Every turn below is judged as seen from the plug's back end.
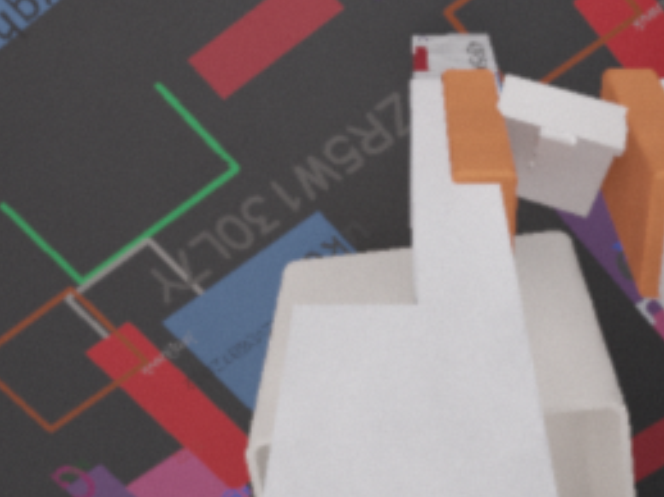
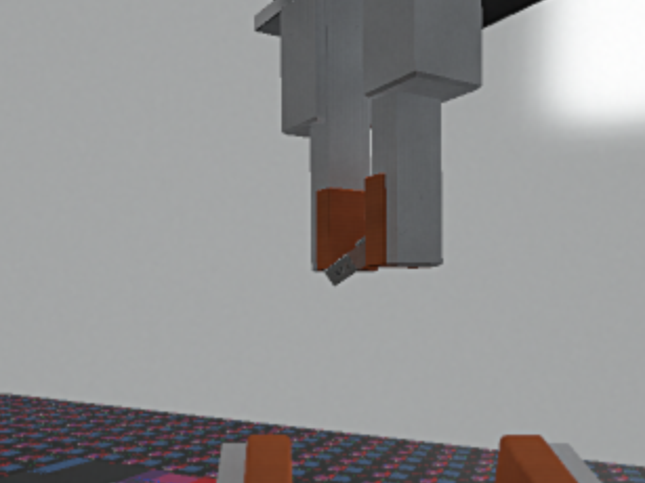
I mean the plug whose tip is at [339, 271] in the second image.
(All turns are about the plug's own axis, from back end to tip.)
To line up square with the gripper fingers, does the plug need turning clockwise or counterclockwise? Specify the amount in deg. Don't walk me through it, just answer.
Counterclockwise, 18 degrees

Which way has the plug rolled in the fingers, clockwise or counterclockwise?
Clockwise
